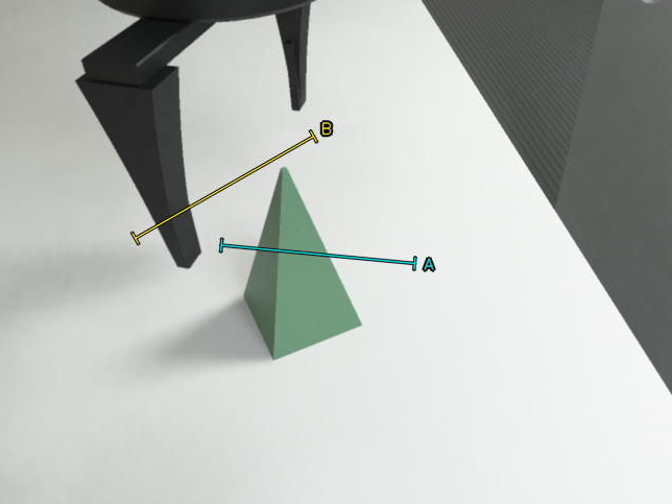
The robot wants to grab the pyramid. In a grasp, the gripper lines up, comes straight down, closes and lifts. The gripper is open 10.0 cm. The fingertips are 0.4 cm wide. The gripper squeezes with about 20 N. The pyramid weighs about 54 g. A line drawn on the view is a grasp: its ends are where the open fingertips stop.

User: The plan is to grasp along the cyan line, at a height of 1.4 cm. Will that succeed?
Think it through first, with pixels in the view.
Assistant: Open fingertips: [221, 245] and [414, 263]
Way in: clear.
The fingers overlap it by 0.8 cm from their tips.
They only catch its edge, so the first finger pushes it aside.
Answer: No
